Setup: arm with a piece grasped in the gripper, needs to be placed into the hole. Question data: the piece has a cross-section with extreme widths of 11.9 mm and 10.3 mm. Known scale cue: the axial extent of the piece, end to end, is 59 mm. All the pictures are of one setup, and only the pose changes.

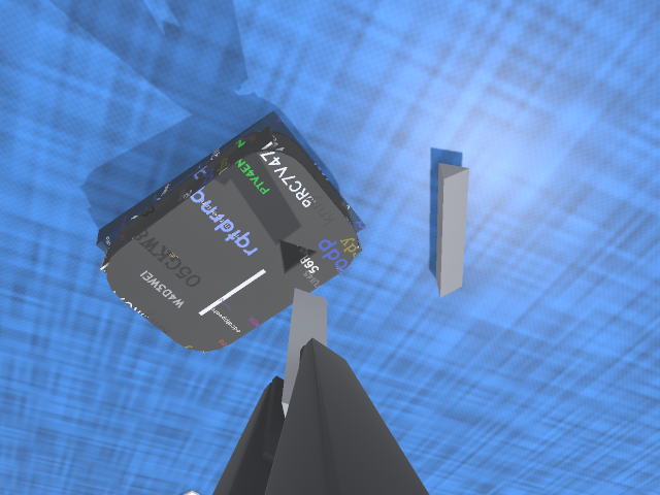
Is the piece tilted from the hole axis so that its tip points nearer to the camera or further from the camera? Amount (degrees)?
further, 9.9°

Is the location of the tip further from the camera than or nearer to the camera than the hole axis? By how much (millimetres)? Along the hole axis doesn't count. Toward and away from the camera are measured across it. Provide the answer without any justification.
further, 4.1 mm

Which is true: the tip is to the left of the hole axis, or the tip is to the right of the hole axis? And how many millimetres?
right, 2.4 mm
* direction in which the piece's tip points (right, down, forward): [0.00, -0.41, 0.91]

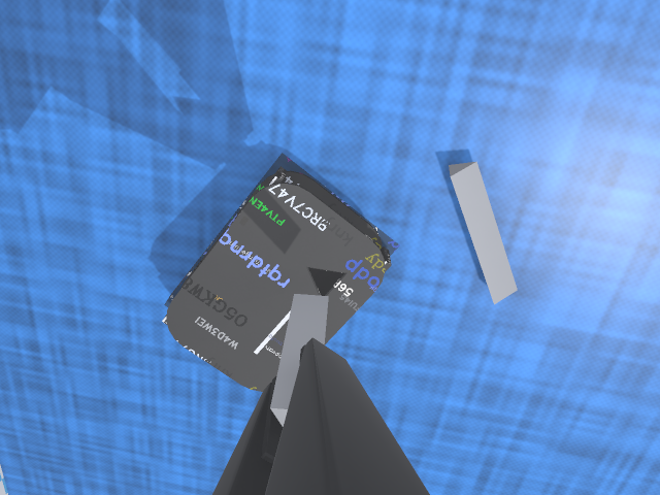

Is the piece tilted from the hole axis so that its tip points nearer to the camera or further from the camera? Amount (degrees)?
nearer, 1.5°

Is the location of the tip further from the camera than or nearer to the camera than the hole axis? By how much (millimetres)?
nearer, 3.3 mm

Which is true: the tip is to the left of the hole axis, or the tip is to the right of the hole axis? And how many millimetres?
left, 4.1 mm
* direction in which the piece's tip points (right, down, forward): [0.04, -0.41, 0.91]

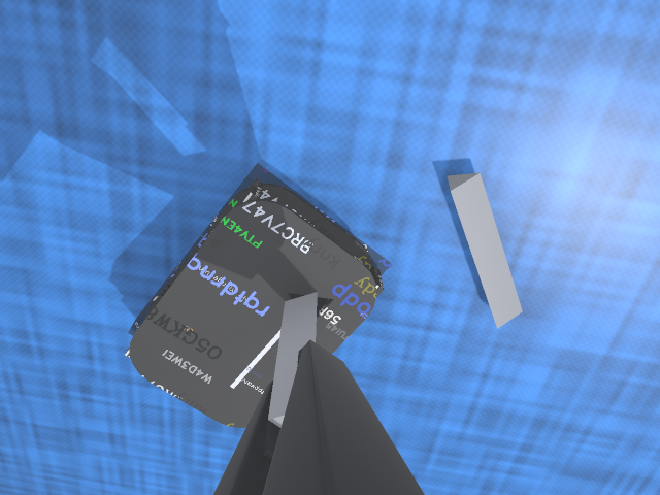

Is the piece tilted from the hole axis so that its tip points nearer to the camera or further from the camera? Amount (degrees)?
0.0°

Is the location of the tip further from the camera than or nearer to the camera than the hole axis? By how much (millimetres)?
nearer, 1.1 mm

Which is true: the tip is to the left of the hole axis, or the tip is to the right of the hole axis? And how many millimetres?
left, 1.7 mm
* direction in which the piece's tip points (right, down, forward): [0.00, -0.41, 0.91]

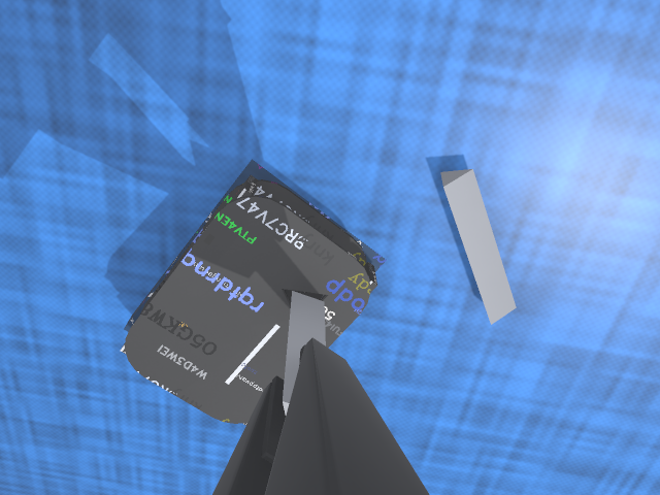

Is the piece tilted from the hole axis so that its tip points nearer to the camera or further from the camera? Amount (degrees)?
further, 1.4°

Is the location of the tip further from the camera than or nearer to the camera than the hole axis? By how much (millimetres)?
nearer, 0.6 mm

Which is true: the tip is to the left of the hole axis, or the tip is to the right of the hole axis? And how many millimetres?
right, 0.5 mm
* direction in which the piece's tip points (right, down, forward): [-0.02, -0.39, 0.92]

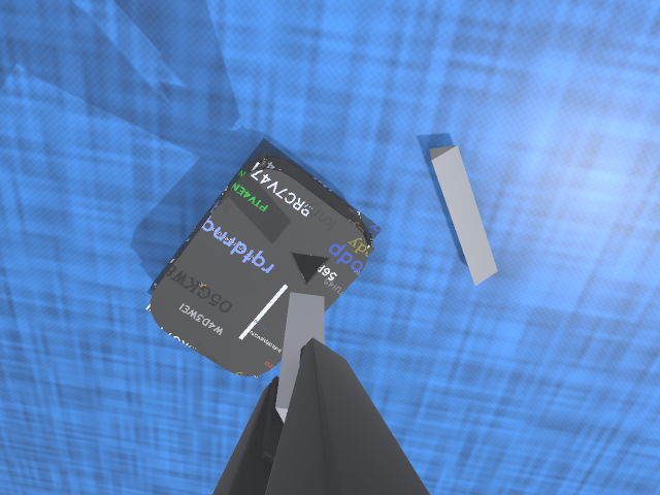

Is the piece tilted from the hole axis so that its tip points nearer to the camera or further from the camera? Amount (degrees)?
0.0°

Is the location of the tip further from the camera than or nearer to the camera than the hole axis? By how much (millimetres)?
0.0 mm

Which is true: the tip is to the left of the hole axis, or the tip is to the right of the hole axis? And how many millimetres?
0.0 mm
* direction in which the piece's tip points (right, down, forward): [0.00, -0.41, 0.91]
